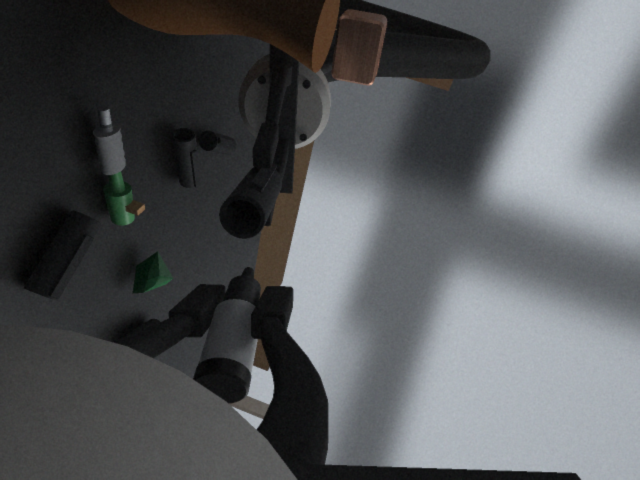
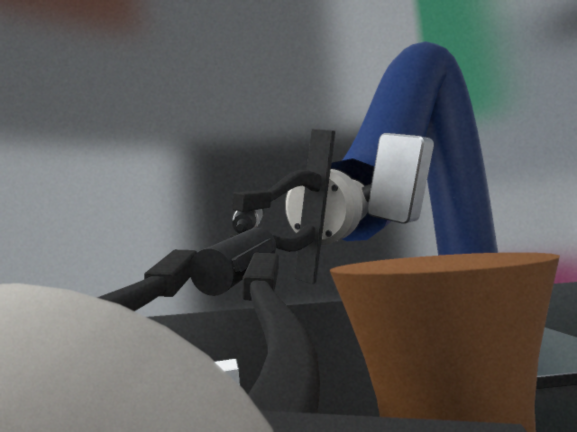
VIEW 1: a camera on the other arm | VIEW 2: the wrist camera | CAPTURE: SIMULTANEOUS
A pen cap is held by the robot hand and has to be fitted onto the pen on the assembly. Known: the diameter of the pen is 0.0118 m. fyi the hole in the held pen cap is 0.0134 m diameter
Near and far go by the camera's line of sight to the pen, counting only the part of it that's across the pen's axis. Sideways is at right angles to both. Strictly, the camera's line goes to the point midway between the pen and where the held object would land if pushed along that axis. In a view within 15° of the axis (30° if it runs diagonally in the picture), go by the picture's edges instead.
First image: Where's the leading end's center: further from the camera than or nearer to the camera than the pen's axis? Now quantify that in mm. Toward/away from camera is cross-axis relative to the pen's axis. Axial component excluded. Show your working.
The first image: leading end at (242, 217), pen at (248, 270)
The second image: leading end at (259, 245), pen at (240, 227)
Let g be the gap along the axis, d the offset away from the first image's camera, and s the offset to the right in the first image
s ≈ -7.2 mm
In the first image it looks 18.1 mm out along the axis: 0.69 g - 0.72 d - 0.03 s = 18.1
In the second image it looks 1.1 mm out along the axis: 0.27 g + 0.73 d - 0.63 s = 1.1
Solving: g = 15.2 mm, d = -10.3 mm
Answer: Nearer, 10.3 mm
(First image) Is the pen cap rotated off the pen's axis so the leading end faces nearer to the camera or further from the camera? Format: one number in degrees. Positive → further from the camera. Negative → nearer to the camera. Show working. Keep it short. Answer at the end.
Leading end at (242, 217)
30 mm back along its center line: (257, 193)
If it were straight, that would be at (254, 176)
The difference has a component of 14.2 px further from the camera
At about 2.01 px/mm, that's 14.2 / 2.01 = 7.1 mm
Its rear end leans asin(7.1 / 30) = 14° that way, so its leading end points nearer to the camera
Answer: -14
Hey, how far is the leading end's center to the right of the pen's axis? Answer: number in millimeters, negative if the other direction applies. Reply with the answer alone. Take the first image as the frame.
-7.2
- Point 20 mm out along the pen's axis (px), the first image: (257, 236)
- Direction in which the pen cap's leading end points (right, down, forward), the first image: [-0.04, 0.40, -0.92]
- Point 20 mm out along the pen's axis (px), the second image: (232, 236)
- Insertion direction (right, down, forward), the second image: [0.04, -0.18, 0.98]
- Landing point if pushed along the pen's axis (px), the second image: (262, 237)
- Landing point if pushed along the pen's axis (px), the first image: (234, 244)
